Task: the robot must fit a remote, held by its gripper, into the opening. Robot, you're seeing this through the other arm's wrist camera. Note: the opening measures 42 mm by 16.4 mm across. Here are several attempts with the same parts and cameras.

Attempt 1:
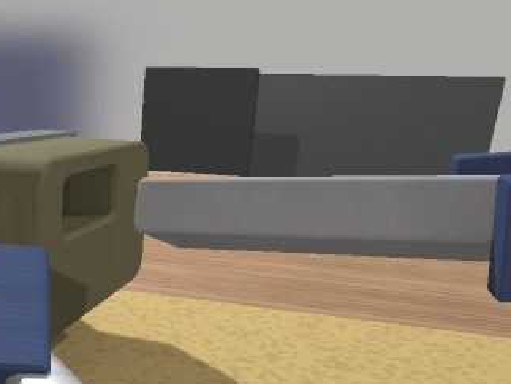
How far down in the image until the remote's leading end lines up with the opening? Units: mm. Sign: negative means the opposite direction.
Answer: -2.7
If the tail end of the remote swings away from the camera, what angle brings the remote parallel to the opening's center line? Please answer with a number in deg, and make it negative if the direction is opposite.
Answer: 4
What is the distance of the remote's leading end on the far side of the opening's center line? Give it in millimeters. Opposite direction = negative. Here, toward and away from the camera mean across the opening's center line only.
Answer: 0.4
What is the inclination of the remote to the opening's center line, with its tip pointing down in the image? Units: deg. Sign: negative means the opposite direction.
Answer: 4
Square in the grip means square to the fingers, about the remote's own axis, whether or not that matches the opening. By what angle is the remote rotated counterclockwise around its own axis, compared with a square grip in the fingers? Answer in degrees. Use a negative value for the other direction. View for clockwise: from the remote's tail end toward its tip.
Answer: -18
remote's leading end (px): (159, 215)
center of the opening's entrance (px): (92, 200)
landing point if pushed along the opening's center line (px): (91, 208)

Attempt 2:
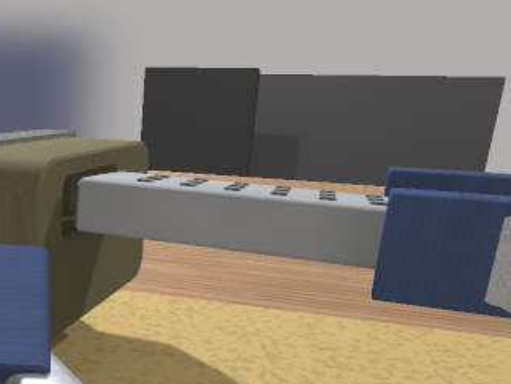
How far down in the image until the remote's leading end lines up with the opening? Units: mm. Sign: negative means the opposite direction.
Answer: 0.7
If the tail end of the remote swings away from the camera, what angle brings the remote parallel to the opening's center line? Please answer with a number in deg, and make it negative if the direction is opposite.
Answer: -4
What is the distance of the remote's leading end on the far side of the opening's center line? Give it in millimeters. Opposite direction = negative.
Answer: -2.8
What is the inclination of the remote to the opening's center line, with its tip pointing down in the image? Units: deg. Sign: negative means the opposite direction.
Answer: -1
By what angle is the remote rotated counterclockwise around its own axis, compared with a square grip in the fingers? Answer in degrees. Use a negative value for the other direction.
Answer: -3
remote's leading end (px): (97, 198)
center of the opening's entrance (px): (92, 200)
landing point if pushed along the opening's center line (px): (89, 197)

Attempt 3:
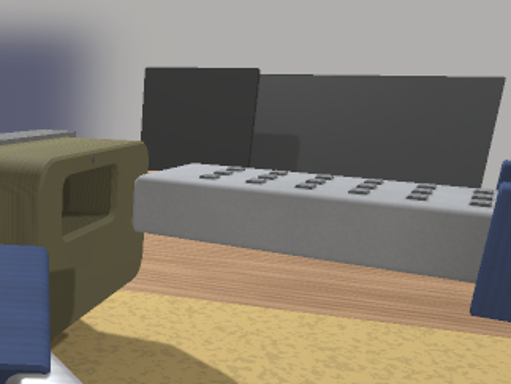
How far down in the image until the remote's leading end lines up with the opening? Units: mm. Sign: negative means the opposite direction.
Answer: 3.5
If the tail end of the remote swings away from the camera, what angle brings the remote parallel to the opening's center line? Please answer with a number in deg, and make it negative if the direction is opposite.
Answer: 8
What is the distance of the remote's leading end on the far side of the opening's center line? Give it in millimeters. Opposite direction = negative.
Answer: -6.9
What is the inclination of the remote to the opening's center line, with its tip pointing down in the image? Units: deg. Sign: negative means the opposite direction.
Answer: -2
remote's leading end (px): (163, 194)
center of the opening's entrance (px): (92, 200)
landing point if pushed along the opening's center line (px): (85, 188)

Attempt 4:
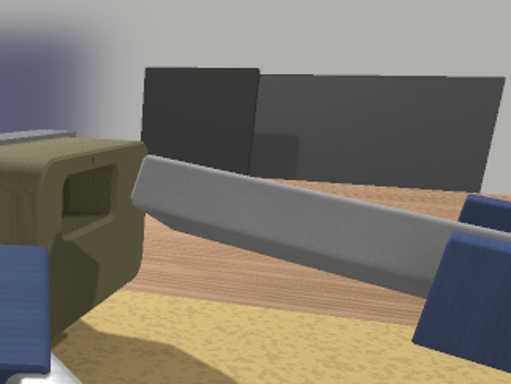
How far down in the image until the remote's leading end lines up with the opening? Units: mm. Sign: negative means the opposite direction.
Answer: 3.6
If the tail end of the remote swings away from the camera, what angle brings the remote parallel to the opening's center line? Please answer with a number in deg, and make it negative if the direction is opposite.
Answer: 7
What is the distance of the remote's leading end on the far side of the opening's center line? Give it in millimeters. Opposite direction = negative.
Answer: 7.5
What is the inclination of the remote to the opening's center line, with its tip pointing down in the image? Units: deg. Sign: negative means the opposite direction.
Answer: -8
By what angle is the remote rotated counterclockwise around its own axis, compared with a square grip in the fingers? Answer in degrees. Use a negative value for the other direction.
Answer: -23
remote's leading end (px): (159, 194)
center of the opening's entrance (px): (92, 200)
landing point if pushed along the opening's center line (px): (102, 189)
